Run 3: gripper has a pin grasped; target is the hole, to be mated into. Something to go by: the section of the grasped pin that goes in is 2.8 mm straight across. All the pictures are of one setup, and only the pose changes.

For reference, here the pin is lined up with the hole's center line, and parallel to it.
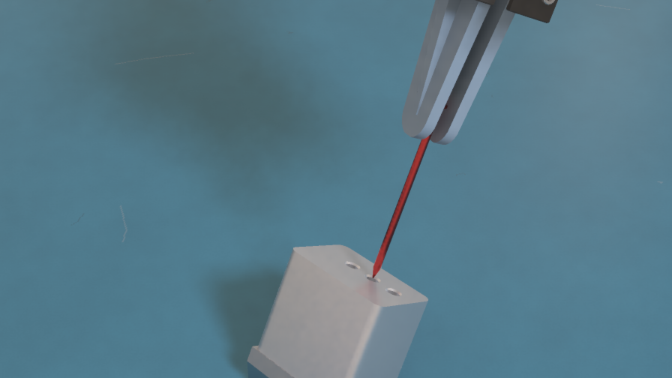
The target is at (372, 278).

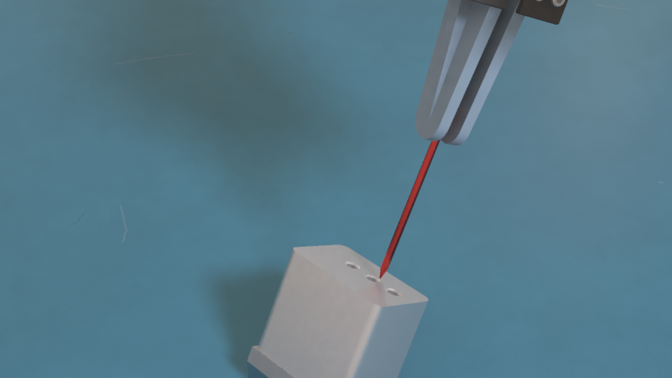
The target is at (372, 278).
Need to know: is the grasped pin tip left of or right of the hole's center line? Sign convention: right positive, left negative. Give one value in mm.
2.5
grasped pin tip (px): (379, 278)
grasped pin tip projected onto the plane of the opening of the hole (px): (379, 279)

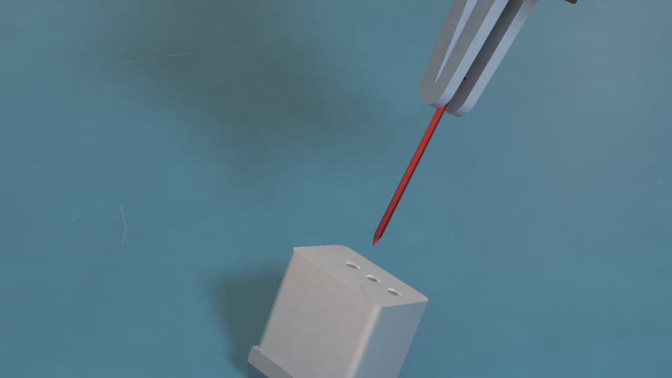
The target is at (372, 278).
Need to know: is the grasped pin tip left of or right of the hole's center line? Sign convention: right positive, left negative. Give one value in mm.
-4.2
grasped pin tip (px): (372, 245)
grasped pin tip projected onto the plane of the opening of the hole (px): (361, 274)

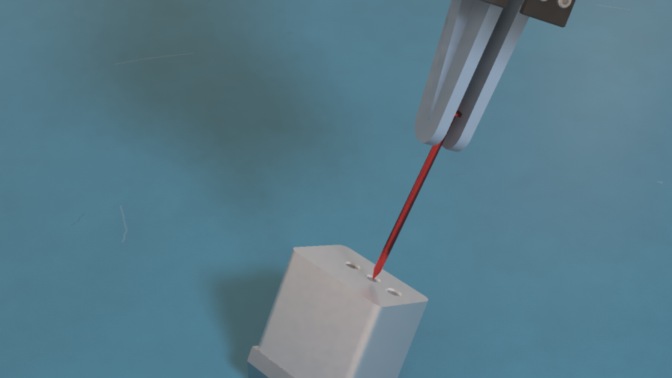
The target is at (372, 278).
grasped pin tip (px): (372, 279)
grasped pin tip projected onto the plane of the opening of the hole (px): (371, 282)

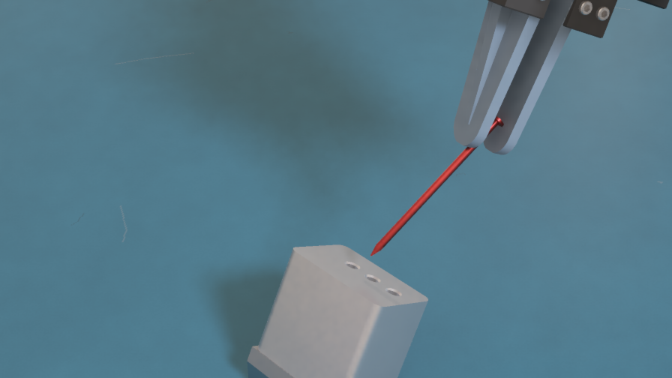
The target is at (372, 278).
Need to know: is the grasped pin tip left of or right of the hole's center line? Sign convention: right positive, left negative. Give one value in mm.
-3.6
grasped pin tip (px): (370, 255)
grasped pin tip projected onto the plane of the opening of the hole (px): (363, 274)

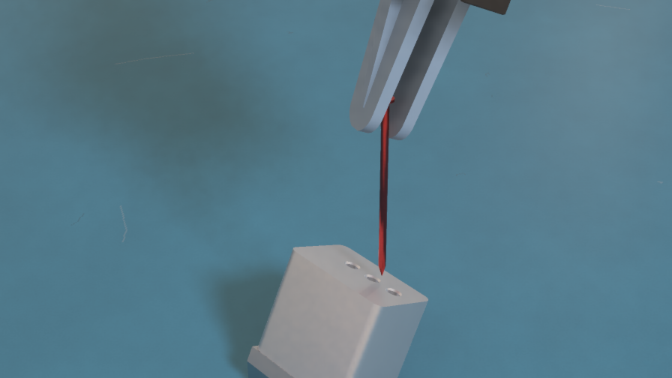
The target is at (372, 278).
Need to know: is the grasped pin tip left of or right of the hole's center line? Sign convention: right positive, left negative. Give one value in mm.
2.7
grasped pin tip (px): (381, 275)
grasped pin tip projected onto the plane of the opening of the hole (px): (379, 280)

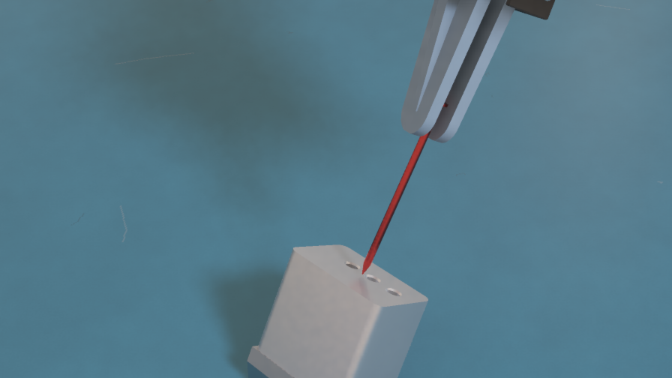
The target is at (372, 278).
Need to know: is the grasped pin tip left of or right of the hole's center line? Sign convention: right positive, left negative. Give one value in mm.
-4.1
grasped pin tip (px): (362, 274)
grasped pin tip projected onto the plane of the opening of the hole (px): (361, 276)

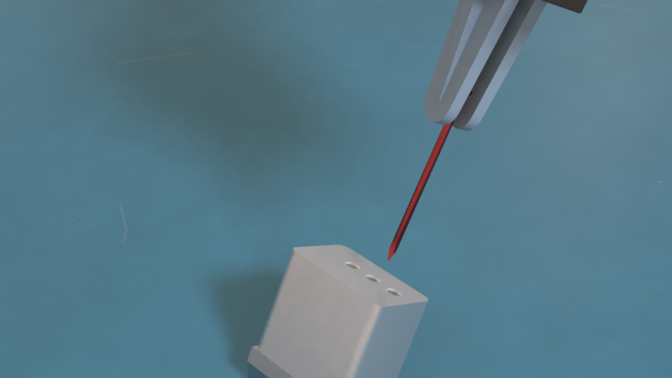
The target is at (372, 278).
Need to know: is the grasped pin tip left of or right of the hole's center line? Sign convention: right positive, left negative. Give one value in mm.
2.9
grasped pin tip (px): (388, 260)
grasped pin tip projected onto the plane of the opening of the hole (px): (379, 282)
